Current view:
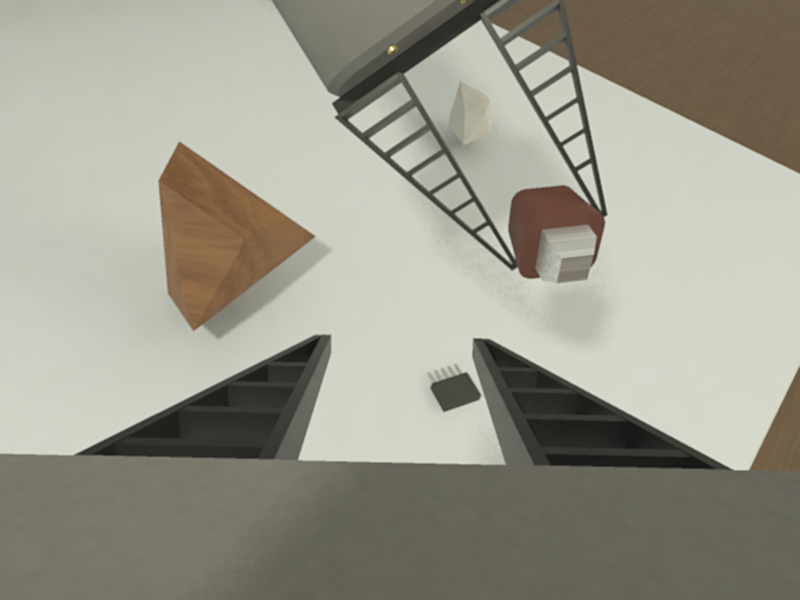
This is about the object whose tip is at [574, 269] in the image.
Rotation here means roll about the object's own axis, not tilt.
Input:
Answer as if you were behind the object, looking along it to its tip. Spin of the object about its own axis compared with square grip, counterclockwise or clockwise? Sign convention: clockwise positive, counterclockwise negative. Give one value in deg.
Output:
-31.9
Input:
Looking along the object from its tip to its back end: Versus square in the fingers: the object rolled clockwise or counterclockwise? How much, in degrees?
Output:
clockwise, 31.9 degrees
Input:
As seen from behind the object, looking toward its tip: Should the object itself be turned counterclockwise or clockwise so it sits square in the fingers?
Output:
clockwise
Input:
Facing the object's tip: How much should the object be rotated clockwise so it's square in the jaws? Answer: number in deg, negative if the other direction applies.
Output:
-31.9
